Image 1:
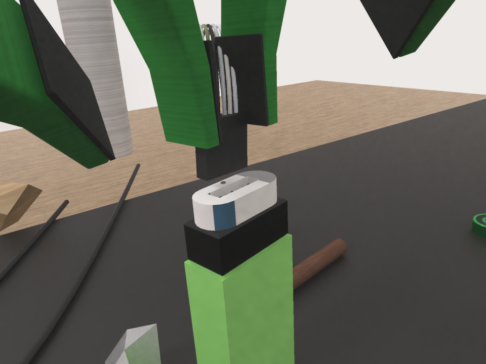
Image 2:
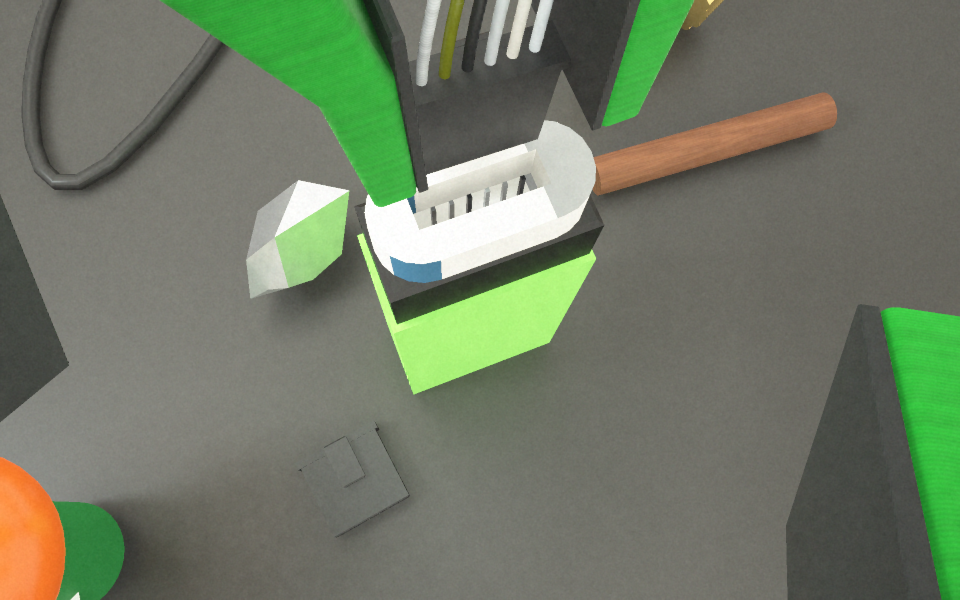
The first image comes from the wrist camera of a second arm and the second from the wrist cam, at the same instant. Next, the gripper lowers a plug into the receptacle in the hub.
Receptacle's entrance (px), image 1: (234, 186)
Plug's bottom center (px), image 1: (223, 172)
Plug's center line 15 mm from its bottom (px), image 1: (221, 132)
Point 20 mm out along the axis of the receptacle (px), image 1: (230, 132)
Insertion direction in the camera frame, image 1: [0.06, 0.93, 0.36]
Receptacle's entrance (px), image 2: (478, 188)
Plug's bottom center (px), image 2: (466, 144)
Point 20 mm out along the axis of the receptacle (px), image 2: (484, 123)
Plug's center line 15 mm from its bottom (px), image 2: (474, 91)
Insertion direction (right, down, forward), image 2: [-0.03, 0.27, 0.96]
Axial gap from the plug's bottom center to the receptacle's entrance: 4.2 mm
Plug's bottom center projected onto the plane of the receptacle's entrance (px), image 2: (466, 157)
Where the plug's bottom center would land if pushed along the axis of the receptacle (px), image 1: (223, 183)
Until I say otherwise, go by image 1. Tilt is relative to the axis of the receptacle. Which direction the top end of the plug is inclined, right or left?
It is inclined to the right.
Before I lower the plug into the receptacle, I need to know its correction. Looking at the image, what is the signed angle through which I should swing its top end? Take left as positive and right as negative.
2.9°
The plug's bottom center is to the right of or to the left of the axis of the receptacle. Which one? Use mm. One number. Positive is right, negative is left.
-3.9
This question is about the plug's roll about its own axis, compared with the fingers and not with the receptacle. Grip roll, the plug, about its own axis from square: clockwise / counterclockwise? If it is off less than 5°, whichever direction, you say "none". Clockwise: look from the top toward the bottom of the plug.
none
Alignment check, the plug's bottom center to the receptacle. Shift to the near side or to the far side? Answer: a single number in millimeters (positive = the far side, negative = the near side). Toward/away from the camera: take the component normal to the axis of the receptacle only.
-4.1
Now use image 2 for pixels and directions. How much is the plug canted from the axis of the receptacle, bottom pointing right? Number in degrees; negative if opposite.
-3.0
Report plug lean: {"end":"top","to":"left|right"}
{"end":"top","to":"right"}
